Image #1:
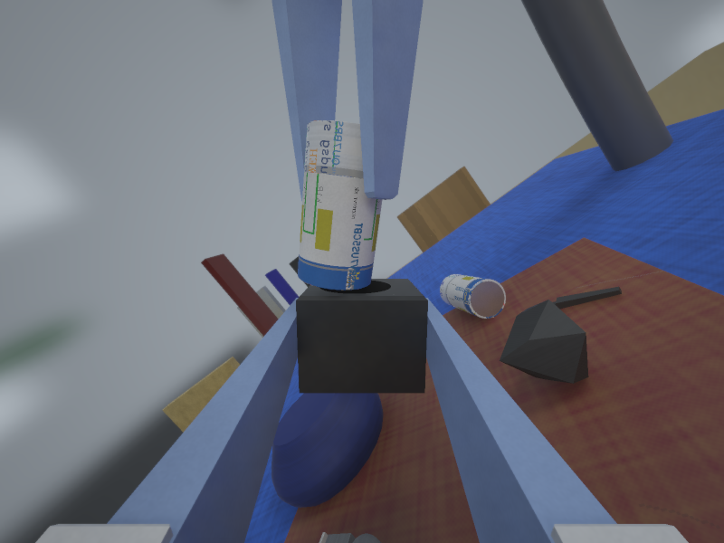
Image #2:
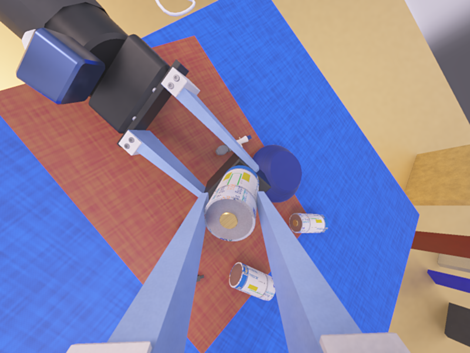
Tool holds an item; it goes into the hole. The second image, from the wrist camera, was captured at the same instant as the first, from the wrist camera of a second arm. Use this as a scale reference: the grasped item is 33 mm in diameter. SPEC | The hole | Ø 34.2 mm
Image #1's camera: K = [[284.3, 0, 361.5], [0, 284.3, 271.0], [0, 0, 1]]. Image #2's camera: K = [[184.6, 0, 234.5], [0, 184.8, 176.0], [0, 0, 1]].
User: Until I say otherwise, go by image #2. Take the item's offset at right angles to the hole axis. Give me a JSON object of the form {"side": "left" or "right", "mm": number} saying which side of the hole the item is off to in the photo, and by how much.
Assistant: {"side": "right", "mm": 2}
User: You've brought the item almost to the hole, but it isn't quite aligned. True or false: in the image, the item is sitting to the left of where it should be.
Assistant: False
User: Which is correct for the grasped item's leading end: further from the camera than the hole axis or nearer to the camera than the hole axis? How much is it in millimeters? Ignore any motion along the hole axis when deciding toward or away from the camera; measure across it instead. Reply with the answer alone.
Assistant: Nearer, 11 mm
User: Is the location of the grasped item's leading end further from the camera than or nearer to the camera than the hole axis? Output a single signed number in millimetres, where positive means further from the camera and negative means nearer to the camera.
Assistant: -11
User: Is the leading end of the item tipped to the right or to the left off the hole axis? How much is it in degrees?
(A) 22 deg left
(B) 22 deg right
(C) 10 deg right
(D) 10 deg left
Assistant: C
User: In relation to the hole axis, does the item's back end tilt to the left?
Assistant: Yes
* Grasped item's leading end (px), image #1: [334, 277]
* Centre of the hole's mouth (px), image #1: [355, 285]
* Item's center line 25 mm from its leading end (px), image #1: [340, 222]
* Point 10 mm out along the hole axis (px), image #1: [355, 265]
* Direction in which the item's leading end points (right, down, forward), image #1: [-0.12, 0.95, 0.27]
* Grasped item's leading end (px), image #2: [241, 182]
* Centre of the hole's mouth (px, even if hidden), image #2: [239, 191]
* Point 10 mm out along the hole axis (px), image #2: [240, 195]
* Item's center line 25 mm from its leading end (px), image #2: [237, 194]
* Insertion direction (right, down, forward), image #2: [-0.02, -0.36, 0.93]
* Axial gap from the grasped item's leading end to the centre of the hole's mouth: 5 mm
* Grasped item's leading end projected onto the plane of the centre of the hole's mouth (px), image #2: [240, 180]
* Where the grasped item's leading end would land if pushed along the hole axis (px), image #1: [334, 288]
